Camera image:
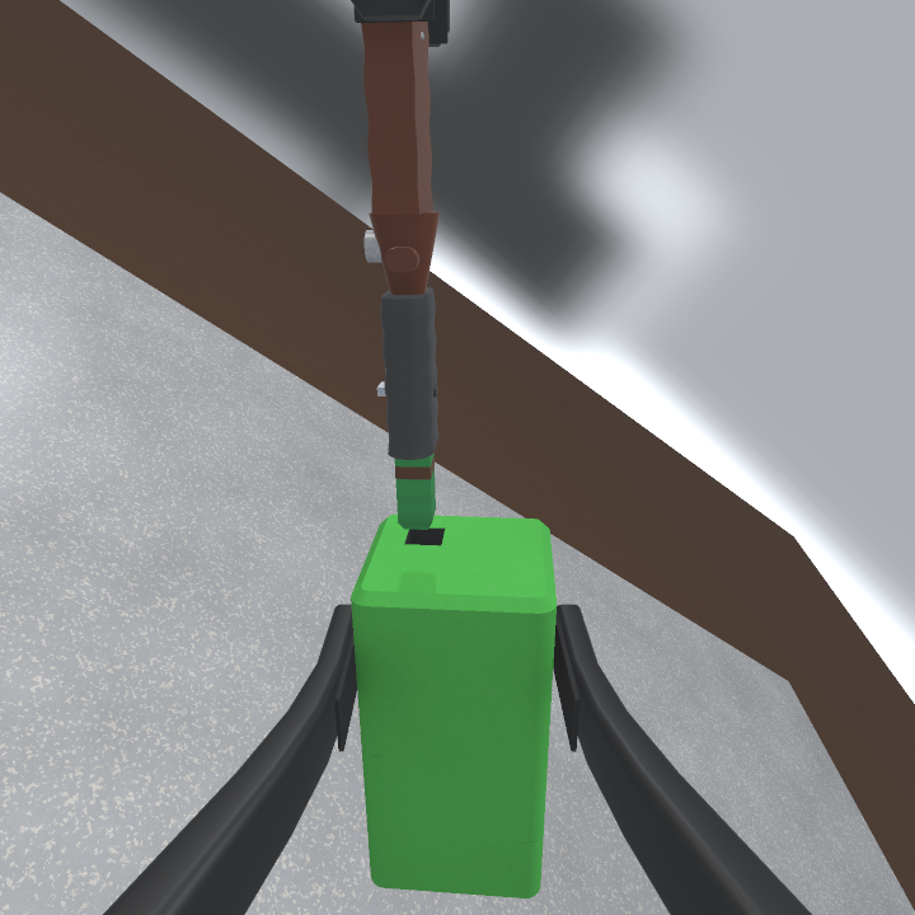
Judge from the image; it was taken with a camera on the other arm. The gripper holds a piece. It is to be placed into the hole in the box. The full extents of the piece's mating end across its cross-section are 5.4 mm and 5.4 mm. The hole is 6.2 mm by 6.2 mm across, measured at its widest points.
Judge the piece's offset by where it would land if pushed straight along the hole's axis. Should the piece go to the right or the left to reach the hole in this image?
The right

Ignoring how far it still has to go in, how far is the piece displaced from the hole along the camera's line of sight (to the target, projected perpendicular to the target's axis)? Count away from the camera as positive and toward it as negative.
-7.2 mm

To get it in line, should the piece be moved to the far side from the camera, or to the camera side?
To the far side from the camera, 7.2 mm.

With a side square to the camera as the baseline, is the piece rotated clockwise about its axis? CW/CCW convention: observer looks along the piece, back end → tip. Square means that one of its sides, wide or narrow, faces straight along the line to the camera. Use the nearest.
yes

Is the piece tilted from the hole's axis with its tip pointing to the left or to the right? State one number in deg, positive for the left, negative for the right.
-1

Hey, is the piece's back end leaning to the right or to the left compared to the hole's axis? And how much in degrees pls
1° left

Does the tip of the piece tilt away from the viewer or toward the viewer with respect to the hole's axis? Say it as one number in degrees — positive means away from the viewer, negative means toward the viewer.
0

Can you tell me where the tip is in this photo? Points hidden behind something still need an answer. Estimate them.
(417, 524)

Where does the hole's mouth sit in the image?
(425, 536)

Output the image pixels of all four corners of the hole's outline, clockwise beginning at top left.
(410, 527), (444, 528), (440, 545), (405, 543)

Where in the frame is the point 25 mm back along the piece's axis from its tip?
(411, 372)

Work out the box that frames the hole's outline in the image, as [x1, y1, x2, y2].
[405, 527, 444, 545]

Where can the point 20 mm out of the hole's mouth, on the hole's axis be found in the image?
(422, 427)

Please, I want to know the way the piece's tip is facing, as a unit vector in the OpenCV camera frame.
[0.02, 0.93, 0.36]

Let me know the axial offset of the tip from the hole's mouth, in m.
0.0061

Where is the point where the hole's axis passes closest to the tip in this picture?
(424, 504)

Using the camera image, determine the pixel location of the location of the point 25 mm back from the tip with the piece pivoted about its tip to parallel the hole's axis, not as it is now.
(413, 373)

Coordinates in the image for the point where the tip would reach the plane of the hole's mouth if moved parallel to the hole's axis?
(418, 557)
